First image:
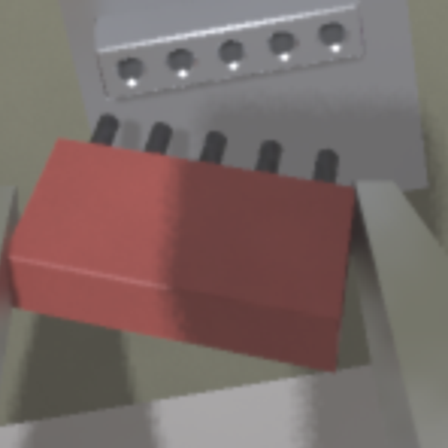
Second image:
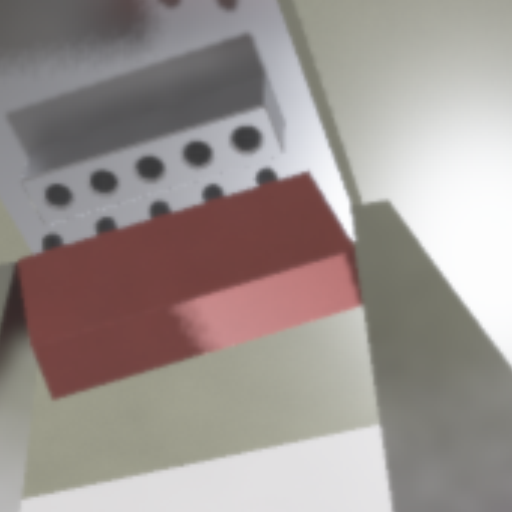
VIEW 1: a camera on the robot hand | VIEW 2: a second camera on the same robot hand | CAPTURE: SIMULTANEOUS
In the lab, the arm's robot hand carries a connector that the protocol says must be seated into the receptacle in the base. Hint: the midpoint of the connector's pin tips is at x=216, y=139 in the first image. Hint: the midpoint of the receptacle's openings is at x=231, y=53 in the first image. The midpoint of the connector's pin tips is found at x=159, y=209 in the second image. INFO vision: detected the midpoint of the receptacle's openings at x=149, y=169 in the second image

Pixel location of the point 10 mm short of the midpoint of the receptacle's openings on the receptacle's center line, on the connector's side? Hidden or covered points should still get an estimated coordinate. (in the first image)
x=237, y=95
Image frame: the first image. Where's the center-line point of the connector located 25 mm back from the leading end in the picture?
x=175, y=282
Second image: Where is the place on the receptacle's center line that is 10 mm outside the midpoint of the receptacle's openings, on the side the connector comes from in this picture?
x=143, y=206
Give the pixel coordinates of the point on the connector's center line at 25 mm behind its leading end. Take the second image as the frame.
x=194, y=305
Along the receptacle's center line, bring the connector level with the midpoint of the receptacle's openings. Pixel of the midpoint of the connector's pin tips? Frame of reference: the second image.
x=168, y=150
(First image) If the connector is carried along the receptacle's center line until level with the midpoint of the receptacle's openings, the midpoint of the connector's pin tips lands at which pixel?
x=208, y=70
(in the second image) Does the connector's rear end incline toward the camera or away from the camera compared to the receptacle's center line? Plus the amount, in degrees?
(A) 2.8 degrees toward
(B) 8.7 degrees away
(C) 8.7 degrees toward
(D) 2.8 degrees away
C
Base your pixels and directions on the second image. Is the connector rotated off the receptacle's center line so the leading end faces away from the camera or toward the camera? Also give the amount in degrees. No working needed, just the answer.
away, 8.7 degrees
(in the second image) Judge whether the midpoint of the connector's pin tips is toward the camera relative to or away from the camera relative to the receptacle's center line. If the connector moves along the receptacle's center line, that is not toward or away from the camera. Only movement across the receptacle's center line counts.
toward
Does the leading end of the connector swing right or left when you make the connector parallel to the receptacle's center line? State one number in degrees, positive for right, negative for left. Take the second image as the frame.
+14.2
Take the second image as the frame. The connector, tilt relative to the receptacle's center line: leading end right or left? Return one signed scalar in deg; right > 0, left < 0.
-14.2
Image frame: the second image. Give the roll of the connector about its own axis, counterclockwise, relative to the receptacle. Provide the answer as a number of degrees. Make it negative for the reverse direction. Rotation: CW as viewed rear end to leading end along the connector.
-9.1
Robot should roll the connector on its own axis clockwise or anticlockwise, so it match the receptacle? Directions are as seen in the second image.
anticlockwise
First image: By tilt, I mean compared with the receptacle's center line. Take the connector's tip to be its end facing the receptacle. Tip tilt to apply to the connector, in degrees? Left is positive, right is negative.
+16.6°
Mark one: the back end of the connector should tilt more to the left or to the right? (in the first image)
right
